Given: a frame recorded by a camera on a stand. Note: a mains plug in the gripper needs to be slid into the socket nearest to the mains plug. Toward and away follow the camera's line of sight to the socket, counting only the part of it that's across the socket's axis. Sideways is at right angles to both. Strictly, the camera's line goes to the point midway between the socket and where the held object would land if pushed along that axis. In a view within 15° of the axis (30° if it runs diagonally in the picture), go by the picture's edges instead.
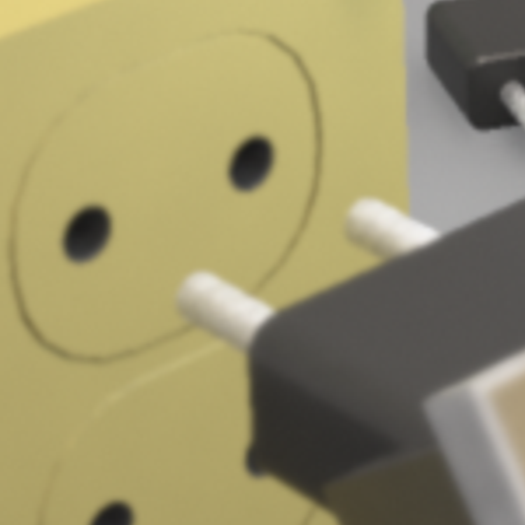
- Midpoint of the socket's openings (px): [170, 198]
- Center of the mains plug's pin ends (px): [277, 256]
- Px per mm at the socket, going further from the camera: 7.8
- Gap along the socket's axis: 15.0 mm
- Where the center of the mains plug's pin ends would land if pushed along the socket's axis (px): [170, 198]
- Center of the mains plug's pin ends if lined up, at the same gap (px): [277, 256]
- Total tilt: 0°
